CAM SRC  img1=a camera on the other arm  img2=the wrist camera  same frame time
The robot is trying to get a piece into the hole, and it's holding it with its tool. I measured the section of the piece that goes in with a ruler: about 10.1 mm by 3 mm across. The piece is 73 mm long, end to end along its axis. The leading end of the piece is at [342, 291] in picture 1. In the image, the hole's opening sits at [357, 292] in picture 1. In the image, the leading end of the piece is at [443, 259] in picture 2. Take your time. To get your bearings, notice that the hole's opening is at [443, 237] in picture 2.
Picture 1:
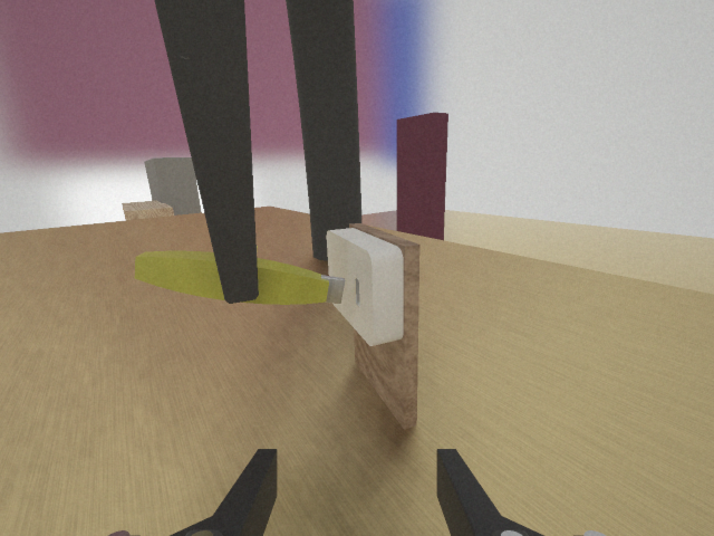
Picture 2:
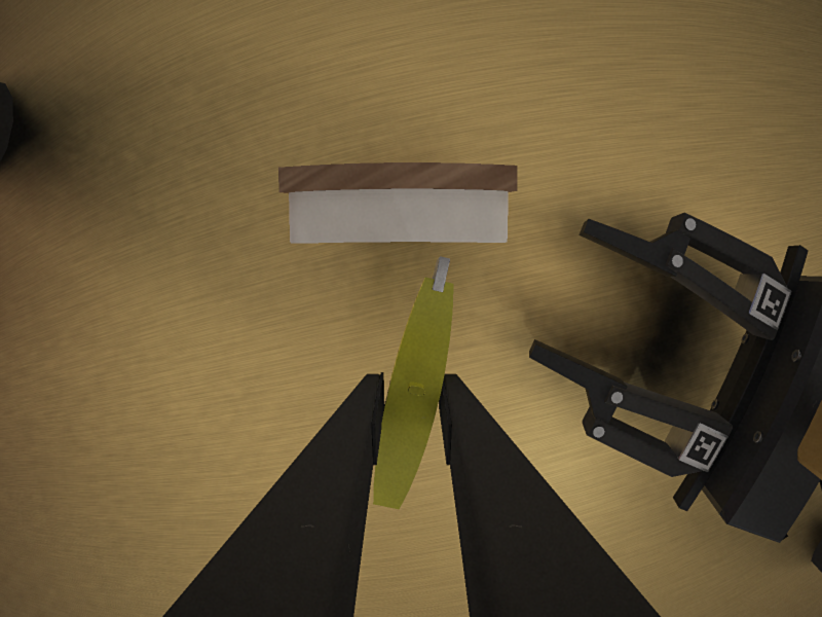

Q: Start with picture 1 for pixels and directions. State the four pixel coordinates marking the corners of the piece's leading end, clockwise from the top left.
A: [344, 278], [345, 280], [340, 303], [340, 301]

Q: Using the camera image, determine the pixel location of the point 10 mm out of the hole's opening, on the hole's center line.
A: [333, 296]

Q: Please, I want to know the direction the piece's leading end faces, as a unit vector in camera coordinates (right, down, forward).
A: [0.97, 0.14, 0.19]

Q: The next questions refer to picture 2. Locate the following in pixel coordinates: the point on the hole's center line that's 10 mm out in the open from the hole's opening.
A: [442, 272]

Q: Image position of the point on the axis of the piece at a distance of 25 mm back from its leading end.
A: [423, 346]

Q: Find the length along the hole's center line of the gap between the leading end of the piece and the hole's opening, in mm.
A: 6.2

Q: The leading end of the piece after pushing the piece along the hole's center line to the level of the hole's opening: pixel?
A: [443, 237]

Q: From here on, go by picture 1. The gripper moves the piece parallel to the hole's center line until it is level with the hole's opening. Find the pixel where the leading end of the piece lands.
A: [357, 288]

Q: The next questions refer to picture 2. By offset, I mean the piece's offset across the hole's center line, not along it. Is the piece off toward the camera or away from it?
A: toward

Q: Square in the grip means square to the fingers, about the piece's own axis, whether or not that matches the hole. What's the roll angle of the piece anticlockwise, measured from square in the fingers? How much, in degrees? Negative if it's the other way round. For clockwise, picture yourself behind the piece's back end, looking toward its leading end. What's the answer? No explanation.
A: -2

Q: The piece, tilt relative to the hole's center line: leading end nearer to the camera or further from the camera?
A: Further

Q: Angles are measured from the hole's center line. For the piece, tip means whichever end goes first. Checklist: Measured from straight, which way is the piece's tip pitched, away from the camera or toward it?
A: The tip is pitched 14° away from the camera.

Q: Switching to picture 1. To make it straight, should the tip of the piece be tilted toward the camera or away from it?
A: The tip should be tilted 7° away from the camera.

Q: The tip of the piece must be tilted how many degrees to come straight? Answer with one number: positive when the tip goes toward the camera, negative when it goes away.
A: -7°
